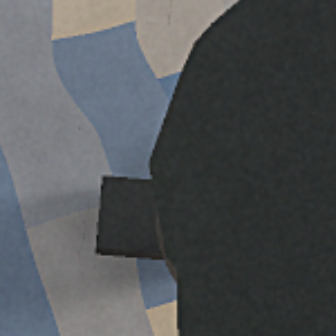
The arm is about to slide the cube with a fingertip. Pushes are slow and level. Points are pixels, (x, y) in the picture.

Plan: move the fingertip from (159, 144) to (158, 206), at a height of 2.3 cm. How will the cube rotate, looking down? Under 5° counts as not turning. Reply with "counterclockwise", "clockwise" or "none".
clockwise
